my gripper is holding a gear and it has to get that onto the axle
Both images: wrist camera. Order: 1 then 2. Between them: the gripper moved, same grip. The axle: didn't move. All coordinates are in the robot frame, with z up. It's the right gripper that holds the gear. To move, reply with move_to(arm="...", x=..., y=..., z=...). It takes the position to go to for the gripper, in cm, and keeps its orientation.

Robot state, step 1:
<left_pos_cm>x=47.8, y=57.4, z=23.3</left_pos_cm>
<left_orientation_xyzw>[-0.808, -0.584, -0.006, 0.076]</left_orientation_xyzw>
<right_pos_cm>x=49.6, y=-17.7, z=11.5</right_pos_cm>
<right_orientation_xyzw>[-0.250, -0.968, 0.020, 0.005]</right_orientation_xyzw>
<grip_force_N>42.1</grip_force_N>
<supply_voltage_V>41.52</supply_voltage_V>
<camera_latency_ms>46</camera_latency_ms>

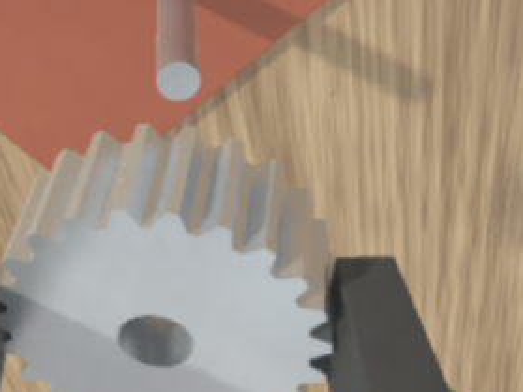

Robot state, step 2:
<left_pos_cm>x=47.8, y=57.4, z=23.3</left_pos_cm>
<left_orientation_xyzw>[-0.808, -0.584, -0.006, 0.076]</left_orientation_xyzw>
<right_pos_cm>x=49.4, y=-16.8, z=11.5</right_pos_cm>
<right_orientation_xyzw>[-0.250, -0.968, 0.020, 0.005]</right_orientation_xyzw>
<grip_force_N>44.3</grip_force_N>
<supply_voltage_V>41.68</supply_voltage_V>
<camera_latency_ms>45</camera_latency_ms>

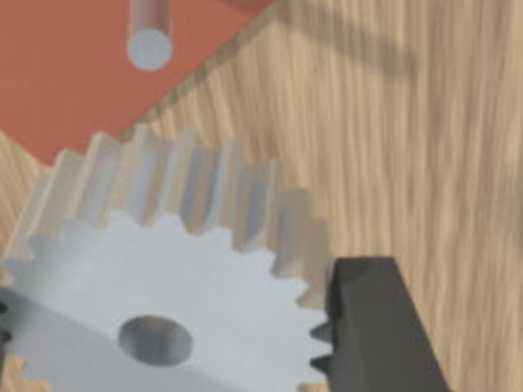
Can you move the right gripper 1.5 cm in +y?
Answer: move_to(arm="right", x=49.4, y=-15.3, z=11.5)
